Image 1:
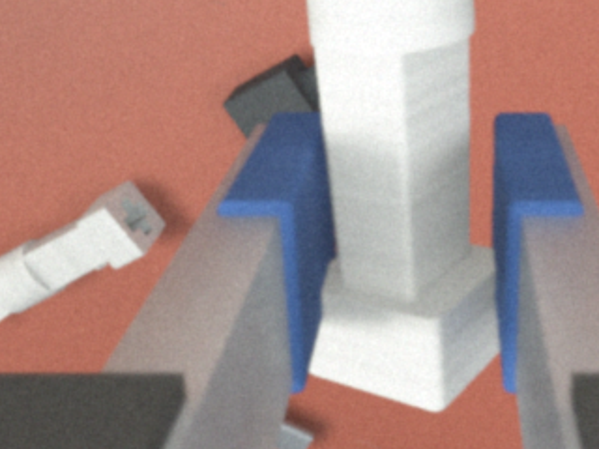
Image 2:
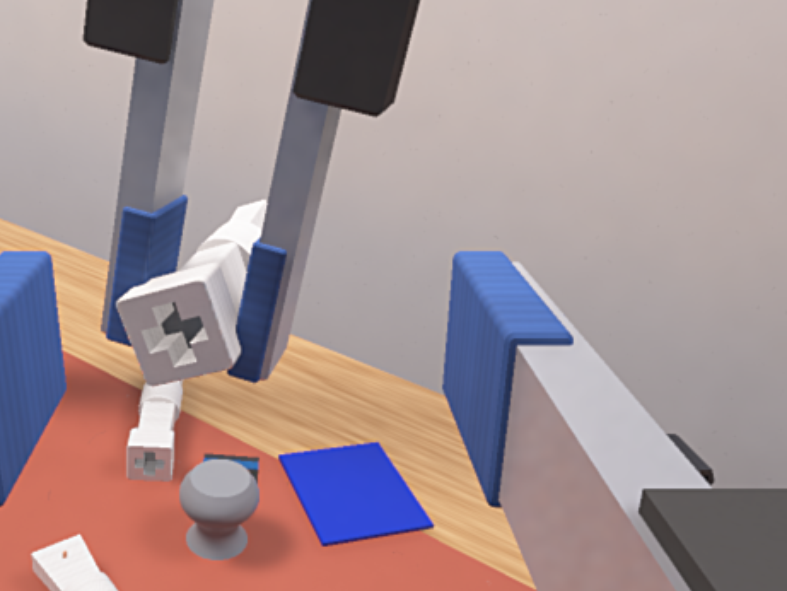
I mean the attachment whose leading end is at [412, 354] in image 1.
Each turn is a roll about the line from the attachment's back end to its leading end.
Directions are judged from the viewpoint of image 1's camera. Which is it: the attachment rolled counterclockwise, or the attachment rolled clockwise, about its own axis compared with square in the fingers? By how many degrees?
30° clockwise

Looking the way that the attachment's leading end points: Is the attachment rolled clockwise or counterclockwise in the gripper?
clockwise
